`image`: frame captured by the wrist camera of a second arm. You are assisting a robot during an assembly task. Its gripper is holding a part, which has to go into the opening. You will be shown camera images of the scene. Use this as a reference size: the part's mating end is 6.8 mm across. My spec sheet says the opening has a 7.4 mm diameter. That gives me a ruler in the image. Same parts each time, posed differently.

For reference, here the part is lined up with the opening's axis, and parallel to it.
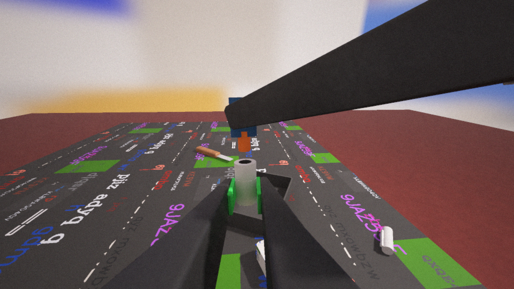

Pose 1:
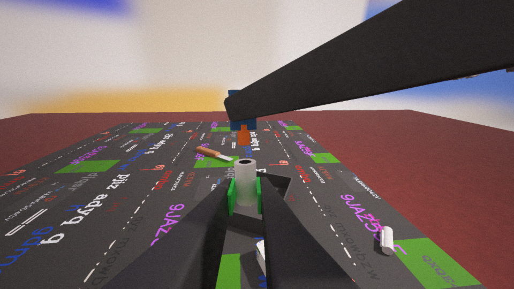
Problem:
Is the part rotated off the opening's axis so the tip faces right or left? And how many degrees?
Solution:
0°

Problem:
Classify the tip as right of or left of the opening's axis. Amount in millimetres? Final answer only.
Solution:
0 mm

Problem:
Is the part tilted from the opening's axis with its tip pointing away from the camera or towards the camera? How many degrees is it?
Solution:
0°

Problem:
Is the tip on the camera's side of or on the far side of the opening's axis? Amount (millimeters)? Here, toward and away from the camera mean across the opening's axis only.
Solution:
0 mm

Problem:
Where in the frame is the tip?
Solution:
(244, 144)

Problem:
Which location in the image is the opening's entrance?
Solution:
(245, 161)

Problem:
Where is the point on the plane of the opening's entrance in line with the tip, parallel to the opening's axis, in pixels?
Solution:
(244, 161)

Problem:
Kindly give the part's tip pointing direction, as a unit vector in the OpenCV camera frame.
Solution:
[0.02, 0.97, 0.24]

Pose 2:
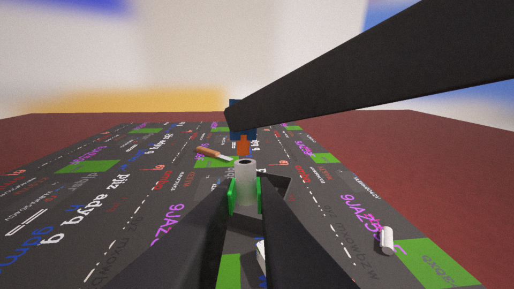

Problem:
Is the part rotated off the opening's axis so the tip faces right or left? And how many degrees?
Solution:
3° left

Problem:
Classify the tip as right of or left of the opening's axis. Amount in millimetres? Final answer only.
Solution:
1 mm left

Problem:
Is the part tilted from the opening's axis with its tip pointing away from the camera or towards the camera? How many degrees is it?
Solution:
0°

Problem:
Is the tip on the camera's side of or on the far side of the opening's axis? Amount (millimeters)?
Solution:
3 mm to the camera's side

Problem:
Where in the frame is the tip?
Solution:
(243, 154)

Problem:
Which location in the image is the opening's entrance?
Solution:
(245, 161)

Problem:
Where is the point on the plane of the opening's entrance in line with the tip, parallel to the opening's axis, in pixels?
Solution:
(243, 163)

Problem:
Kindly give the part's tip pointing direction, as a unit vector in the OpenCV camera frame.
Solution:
[-0.02, 0.97, 0.23]

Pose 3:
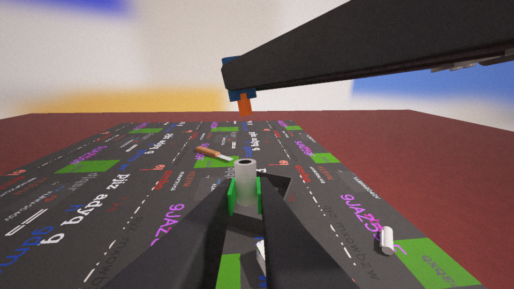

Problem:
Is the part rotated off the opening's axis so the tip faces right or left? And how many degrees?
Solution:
8° right

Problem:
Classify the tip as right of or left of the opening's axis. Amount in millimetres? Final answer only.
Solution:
2 mm right

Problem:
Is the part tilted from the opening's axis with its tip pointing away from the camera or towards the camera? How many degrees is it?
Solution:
1° towards

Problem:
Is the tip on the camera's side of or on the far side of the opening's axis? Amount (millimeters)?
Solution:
1 mm to the camera's side

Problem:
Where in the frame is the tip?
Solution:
(246, 115)

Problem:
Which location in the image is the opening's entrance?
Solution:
(245, 161)

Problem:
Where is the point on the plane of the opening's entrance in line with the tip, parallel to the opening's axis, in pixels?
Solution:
(248, 161)

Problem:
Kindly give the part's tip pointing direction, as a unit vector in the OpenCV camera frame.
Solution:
[0.17, 0.96, 0.23]

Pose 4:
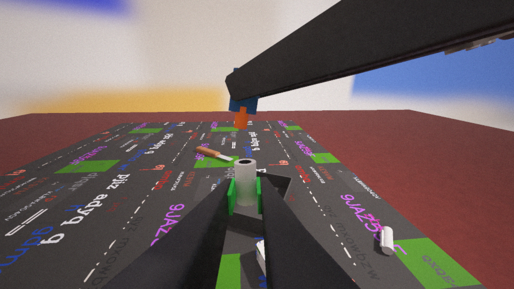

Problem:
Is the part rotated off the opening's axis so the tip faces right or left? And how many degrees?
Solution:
11° left

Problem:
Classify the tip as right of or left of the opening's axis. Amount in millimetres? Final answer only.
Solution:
2 mm left

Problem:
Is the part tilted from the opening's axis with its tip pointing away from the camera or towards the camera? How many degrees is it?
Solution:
4° towards

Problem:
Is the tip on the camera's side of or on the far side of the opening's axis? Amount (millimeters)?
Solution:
4 mm to the camera's side

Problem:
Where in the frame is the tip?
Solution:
(240, 128)

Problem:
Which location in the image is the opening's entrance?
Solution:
(245, 161)

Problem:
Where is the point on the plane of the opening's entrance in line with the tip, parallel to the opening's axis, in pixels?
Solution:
(241, 164)

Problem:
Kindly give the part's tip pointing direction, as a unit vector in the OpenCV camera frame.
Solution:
[-0.15, 0.98, 0.15]

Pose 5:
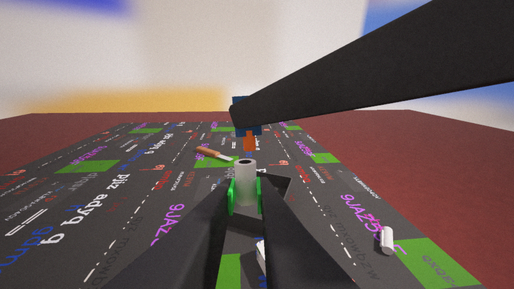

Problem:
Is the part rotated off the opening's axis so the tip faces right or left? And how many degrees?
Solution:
2° right

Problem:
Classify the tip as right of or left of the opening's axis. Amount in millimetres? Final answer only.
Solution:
3 mm right

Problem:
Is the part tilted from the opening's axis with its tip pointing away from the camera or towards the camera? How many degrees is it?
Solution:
1° towards

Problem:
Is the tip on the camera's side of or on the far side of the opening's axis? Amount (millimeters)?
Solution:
2 mm to the camera's side

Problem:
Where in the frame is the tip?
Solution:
(249, 149)

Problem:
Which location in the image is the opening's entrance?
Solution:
(245, 161)

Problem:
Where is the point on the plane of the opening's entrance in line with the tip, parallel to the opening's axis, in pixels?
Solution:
(250, 162)

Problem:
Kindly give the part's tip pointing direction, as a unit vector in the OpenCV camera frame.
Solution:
[0.07, 0.97, 0.22]

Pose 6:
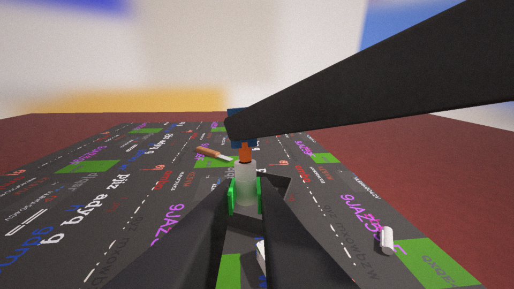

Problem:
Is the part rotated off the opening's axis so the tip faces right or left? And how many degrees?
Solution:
3° right

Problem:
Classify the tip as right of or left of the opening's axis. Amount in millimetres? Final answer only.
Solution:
0 mm

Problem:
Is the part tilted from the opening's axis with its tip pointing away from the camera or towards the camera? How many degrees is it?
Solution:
1° away

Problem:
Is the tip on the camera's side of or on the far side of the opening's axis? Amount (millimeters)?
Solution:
2 mm to the camera's side

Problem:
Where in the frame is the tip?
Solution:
(245, 160)

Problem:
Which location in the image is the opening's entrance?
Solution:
(245, 161)

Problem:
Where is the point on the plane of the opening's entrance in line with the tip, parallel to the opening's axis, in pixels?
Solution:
(245, 162)

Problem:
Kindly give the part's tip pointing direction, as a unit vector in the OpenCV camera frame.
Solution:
[0.08, 0.96, 0.26]

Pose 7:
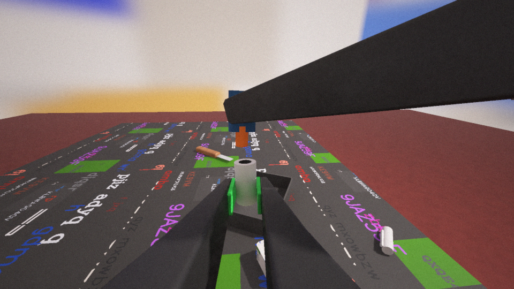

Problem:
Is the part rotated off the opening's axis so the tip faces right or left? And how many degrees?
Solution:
4° left

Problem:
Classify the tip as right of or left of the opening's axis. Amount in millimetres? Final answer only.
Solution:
2 mm left

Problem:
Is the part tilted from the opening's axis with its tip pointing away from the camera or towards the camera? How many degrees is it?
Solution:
3° away

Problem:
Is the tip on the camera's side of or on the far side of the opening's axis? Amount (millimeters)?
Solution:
2 mm to the camera's side

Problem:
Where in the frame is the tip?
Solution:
(241, 145)

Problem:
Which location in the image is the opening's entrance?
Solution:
(245, 161)

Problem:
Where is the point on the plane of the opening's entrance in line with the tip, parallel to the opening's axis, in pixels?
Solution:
(242, 162)

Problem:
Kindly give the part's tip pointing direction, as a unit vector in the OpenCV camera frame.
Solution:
[-0.05, 0.96, 0.28]
